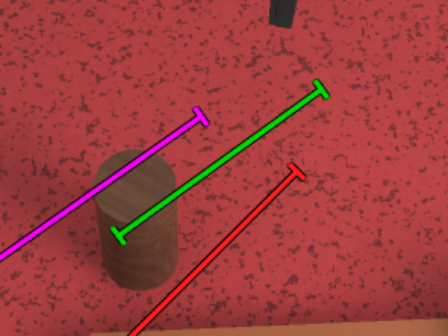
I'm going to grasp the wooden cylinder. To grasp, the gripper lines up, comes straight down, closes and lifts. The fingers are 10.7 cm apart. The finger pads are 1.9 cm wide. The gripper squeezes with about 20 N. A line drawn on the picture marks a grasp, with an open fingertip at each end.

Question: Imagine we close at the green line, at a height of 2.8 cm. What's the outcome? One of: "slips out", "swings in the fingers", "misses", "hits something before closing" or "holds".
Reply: hits something before closing
